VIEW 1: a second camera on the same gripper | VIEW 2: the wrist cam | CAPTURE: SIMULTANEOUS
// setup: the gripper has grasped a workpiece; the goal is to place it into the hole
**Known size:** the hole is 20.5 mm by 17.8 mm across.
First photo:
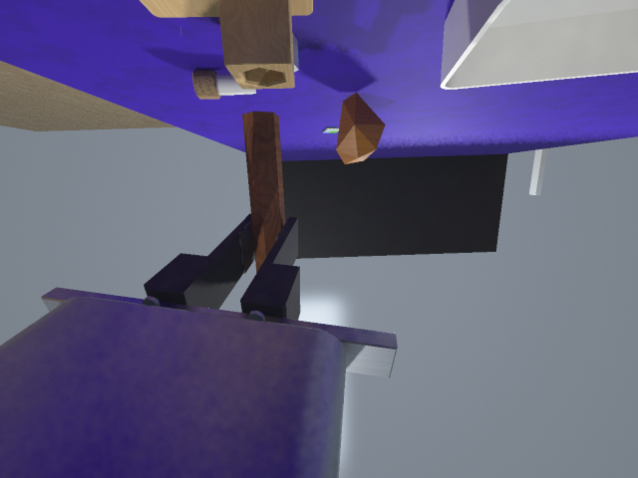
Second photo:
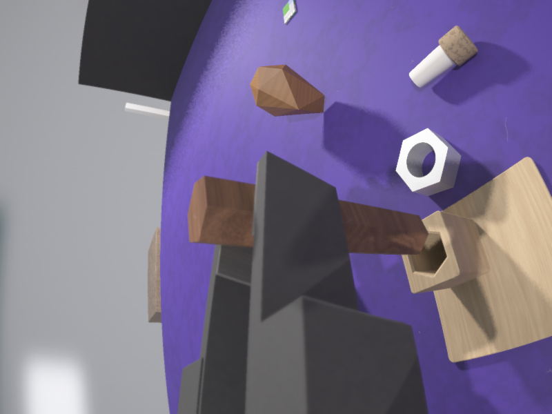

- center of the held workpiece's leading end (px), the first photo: (261, 115)
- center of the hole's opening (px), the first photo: (263, 77)
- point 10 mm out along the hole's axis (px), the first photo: (265, 102)
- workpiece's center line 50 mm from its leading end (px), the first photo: (268, 217)
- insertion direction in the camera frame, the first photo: [-0.03, -0.97, -0.22]
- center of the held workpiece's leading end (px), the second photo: (410, 235)
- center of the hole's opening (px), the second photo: (426, 253)
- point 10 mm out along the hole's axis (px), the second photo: (414, 253)
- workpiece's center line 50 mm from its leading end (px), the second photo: (312, 224)
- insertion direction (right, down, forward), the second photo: [0.86, 0.13, 0.49]
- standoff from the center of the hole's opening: 14.2 mm
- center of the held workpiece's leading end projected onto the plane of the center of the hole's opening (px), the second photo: (428, 237)
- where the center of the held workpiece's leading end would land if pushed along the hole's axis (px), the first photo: (258, 82)
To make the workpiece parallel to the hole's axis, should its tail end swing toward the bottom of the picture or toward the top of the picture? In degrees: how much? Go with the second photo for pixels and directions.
0°
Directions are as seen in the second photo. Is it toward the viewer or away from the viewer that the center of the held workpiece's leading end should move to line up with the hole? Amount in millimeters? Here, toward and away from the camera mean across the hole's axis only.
away, 0.4 mm
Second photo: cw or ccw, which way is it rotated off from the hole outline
ccw
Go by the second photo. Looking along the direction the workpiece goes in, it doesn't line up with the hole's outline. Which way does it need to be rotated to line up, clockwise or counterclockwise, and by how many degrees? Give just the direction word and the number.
clockwise 10
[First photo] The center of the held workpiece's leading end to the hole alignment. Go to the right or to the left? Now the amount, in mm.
right, 2.5 mm
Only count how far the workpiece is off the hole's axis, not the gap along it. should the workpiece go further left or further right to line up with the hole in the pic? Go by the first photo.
further right
